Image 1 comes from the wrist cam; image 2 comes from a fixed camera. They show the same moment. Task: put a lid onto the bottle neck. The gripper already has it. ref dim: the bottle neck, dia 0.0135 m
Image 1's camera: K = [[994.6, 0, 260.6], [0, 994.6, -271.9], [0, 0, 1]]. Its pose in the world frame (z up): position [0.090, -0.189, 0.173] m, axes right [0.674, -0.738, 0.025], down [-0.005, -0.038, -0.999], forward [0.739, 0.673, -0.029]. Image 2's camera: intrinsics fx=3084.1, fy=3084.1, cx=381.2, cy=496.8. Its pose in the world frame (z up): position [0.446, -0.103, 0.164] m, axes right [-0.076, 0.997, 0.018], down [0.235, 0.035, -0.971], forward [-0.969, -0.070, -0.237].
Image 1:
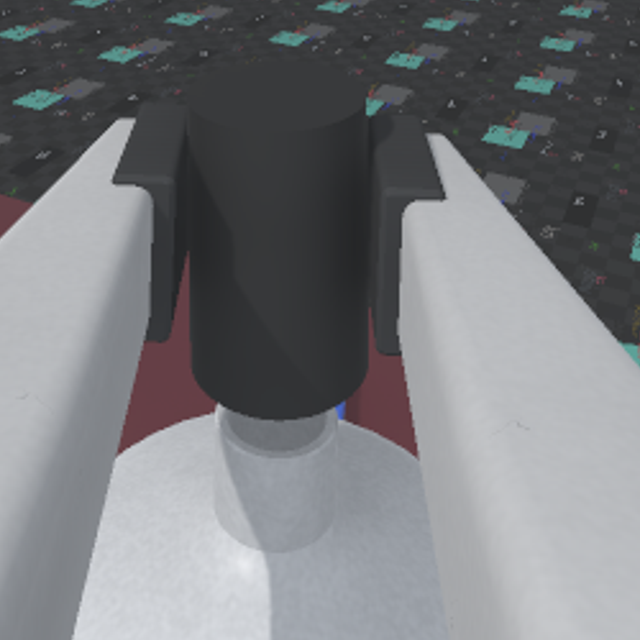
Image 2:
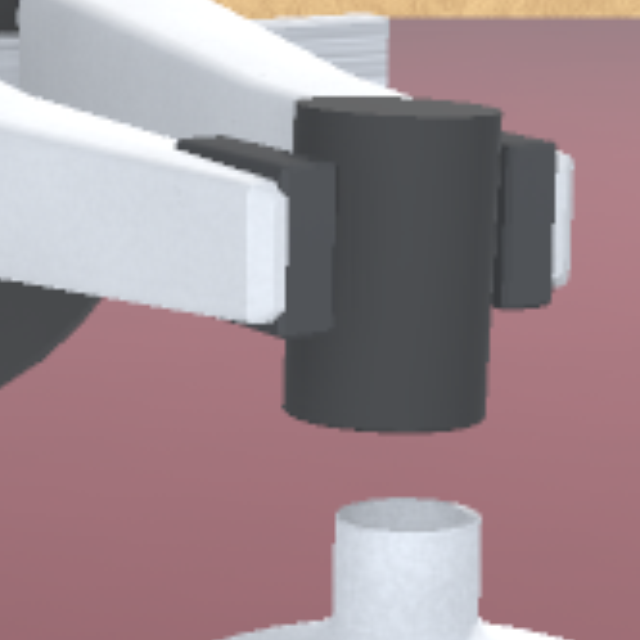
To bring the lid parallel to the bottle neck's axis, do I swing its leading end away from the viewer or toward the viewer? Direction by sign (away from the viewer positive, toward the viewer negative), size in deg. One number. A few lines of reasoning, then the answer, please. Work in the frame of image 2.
If it were straight, the lid would be seen about 78° from end-on
It's seen about 79° from end-on
Its back end leans 79 - 78 = 1° away from the viewer, so its leading end points toward the viewer
Answer: 1
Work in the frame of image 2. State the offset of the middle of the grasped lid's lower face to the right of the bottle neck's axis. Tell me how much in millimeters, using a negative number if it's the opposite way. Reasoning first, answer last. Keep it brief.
Leading end at (383, 413), bottle neck at (407, 514)
Gap along the axis ≈ 8.8 mm
Pushed straight on, it lands at (382, 506)
Its miss has a component of 26.1 px to the left
Scale that way ≈ 10.82 px/mm
Offset = 26.1 / 10.82 = 2.4 mm
Answer: -2.4
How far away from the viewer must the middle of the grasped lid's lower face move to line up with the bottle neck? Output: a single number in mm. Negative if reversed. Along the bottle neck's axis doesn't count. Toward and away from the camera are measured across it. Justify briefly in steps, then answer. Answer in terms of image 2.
Image 2: leading end at (383, 413), bottle neck at (407, 514)
Image 1: leading end at (279, 358), bottle neck at (276, 413)
Let g be the gap along the axis, d the offset away from image 2's camera, and s the offset to the right in image 2
s ≈ -2.4 mm
In image 2 it looks 9.2 mm out along the axis: 0.97 g + 0.24 d = 9.2
In image 1 it looks 4.8 mm out along the axis: 0.81 g - 0.47 d + 0.35 s = 4.8
Solving: g = 8.7 mm, d = 3.0 mm
Answer: -3.0
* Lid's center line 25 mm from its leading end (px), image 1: (276, 123)
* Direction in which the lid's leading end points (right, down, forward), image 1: [0.01, 1.00, 0.03]
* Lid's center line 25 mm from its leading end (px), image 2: (396, 142)
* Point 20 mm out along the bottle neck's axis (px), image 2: (412, 300)
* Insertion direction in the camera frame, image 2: [-0.02, 0.97, 0.24]
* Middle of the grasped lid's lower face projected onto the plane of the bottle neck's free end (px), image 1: (277, 439)
